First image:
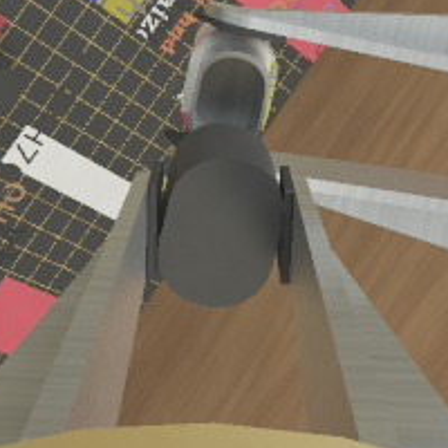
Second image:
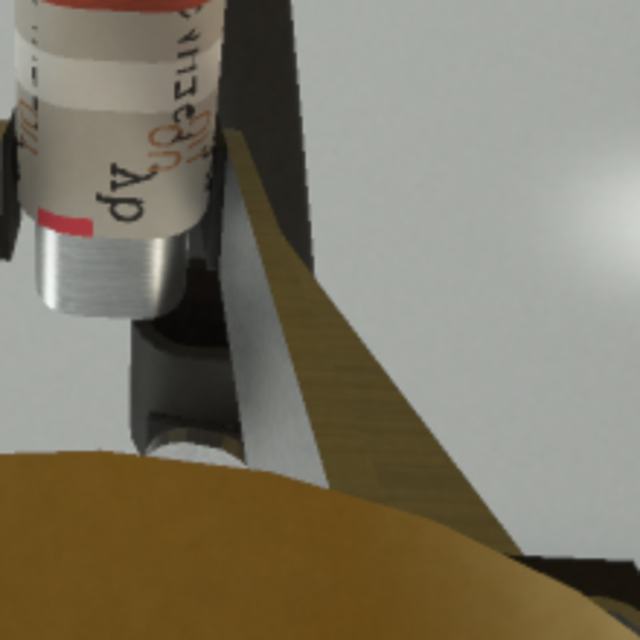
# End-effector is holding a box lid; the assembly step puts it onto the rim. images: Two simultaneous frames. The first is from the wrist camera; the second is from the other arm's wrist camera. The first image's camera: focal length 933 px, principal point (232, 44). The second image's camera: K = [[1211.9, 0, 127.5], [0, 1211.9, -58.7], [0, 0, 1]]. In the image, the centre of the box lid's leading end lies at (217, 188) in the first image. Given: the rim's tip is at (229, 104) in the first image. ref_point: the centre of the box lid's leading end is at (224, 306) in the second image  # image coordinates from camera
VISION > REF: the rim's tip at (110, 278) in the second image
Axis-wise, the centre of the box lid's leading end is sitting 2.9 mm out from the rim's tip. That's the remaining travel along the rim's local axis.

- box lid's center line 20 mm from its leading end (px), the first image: (220, 225)
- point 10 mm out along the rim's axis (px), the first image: (229, 114)
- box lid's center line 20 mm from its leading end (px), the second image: (219, 405)
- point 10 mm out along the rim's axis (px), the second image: (109, 327)
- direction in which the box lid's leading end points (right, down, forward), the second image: [0.00, -0.89, -0.46]
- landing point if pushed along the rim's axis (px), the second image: (226, 291)
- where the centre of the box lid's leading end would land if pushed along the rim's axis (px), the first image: (217, 184)

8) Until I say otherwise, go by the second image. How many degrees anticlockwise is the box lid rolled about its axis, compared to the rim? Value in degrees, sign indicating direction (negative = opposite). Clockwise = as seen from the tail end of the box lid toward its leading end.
-0.2

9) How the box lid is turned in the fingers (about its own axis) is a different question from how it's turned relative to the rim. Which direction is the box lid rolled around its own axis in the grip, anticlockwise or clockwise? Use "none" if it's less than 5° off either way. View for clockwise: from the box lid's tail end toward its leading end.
clockwise

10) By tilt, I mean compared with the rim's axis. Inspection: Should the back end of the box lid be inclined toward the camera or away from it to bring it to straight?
The back end should be inclined 2.4° away from the camera.

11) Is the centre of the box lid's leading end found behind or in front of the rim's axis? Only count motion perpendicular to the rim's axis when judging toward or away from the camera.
in front

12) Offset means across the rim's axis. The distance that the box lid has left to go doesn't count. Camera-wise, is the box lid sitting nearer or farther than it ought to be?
nearer

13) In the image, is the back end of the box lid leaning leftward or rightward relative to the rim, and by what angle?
Rightward, 1.7°

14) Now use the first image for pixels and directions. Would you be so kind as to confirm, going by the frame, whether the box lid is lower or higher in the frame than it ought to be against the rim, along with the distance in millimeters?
Lower, 16.5 mm
